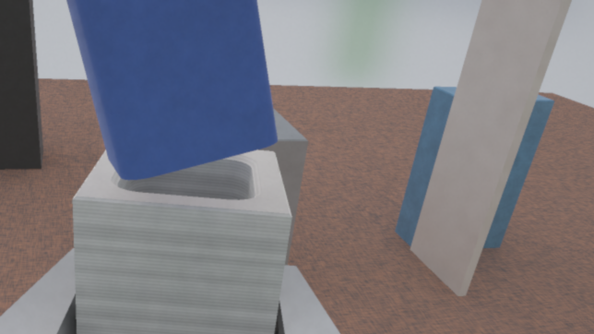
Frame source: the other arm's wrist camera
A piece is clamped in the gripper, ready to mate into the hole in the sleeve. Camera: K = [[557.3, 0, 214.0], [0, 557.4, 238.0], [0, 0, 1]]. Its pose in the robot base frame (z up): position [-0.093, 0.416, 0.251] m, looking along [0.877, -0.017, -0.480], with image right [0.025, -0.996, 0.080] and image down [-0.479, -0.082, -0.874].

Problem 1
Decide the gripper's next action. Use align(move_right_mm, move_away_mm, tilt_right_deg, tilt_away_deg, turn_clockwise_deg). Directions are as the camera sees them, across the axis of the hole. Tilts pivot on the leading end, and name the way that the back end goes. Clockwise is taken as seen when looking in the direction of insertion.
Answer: align(0.5, 16.3, 15, -5, 18)
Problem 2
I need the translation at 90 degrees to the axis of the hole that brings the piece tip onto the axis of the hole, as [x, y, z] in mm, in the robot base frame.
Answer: [16.3, 0.2, -0.9]
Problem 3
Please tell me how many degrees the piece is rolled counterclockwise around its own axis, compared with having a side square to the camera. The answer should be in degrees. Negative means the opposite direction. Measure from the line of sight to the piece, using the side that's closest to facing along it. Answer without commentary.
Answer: 12
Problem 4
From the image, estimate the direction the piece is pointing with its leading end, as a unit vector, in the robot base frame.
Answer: [-0.12, -0.27, -0.96]
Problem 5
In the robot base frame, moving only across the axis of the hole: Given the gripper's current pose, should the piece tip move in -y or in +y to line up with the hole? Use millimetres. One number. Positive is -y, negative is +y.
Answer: 0
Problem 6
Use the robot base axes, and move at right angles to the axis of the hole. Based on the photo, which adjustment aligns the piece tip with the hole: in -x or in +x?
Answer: +x
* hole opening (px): (189, 170)
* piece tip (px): (187, 149)
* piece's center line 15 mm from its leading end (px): (165, 40)
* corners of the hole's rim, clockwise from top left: (134, 146), (251, 156), (257, 199), (112, 187)
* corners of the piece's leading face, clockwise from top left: (105, 155), (234, 123), (287, 142), (124, 184)
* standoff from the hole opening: 9 mm
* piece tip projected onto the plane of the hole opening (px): (184, 205)
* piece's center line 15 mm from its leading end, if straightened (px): (194, 39)
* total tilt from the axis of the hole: 16°
